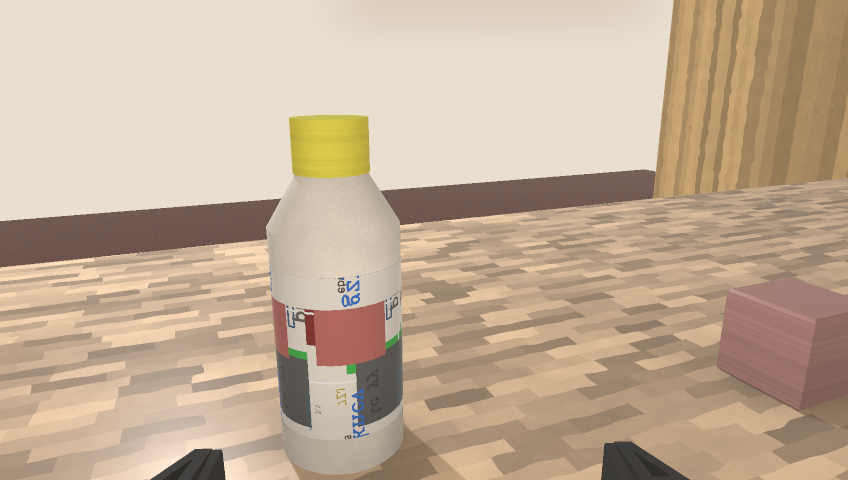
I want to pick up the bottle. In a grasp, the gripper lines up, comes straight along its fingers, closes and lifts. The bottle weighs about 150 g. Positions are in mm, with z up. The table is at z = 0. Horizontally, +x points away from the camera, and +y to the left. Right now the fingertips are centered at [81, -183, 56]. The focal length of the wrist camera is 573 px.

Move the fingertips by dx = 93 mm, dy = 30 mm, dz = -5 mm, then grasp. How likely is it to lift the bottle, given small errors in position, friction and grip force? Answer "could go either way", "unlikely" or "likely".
likely

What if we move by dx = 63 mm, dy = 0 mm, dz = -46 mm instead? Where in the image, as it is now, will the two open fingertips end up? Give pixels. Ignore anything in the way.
[297, 467] and [539, 462]

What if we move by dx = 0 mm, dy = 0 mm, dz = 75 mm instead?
[188, 143] and [631, 140]
